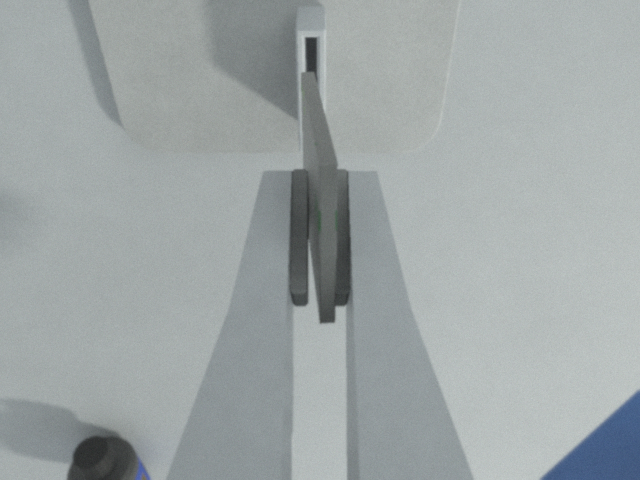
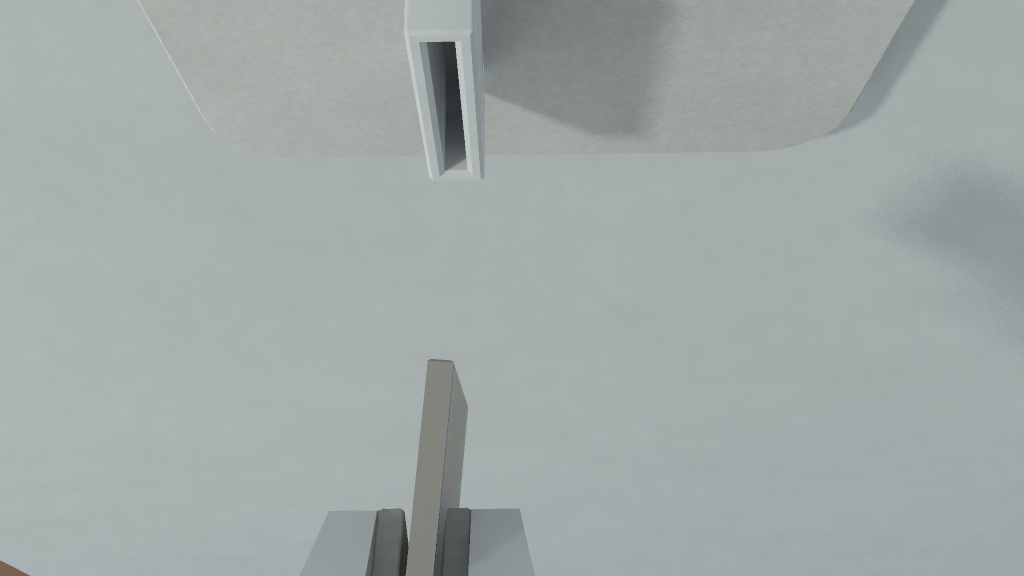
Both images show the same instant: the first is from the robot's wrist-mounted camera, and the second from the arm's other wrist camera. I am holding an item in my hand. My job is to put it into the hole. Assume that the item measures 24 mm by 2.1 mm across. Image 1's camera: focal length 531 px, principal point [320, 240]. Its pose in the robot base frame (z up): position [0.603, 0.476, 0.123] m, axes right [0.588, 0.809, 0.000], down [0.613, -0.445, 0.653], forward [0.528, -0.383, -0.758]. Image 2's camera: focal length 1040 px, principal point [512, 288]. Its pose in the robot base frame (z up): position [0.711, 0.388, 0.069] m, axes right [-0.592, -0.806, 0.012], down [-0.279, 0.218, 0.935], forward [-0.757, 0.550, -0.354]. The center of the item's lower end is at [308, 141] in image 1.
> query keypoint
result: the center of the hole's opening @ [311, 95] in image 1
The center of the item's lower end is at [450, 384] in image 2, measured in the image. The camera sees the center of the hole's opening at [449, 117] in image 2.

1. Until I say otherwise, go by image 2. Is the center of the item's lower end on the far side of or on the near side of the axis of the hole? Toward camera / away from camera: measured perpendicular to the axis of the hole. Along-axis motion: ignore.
far side
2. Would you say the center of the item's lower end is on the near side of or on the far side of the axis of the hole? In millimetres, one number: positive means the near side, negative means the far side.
-4
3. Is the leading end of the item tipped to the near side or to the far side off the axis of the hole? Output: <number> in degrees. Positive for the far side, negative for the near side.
-6
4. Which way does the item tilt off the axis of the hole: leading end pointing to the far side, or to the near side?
near side
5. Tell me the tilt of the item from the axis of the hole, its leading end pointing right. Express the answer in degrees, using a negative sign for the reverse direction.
5
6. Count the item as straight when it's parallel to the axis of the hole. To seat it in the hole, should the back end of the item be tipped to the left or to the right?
right
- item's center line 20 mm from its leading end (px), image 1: [319, 202]
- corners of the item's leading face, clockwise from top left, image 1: [300, 71], [313, 71], [315, 201], [303, 202]
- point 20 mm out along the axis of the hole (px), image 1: [310, 144]
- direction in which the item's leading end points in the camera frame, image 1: [-0.09, -0.57, 0.82]
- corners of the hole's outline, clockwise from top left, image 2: [426, 45], [454, 45], [467, 174], [444, 174]
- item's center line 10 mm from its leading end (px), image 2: [440, 495]
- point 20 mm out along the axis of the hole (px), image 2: [447, 312]
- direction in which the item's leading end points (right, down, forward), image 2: [0.08, -0.96, 0.26]
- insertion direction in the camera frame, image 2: [-0.01, -0.94, 0.35]
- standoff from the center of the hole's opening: 26 mm
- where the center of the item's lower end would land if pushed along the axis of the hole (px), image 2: [452, 136]
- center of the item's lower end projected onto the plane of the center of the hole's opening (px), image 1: [310, 78]
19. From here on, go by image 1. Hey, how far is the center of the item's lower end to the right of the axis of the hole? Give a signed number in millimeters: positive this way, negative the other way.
0
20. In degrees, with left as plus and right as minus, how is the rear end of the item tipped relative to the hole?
-5°
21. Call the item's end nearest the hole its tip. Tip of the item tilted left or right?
Left
